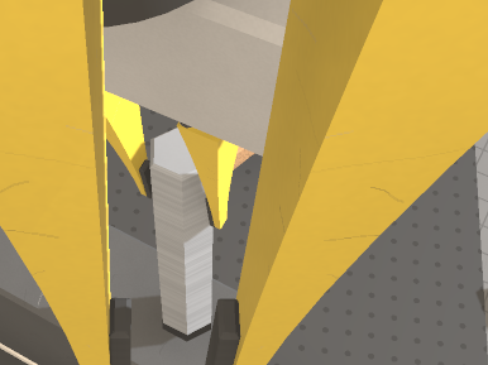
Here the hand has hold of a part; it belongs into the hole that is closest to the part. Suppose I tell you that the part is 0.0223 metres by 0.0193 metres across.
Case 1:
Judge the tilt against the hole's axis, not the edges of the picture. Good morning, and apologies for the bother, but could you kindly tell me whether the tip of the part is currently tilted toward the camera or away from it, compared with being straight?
Toward
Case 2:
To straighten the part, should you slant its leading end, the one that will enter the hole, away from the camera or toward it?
away
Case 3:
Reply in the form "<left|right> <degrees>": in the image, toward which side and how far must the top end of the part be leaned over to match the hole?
right 3.9
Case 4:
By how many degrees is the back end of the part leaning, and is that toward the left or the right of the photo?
3.9°, toward the left.
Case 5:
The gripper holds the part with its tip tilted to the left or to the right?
The tip is tilted to the right.
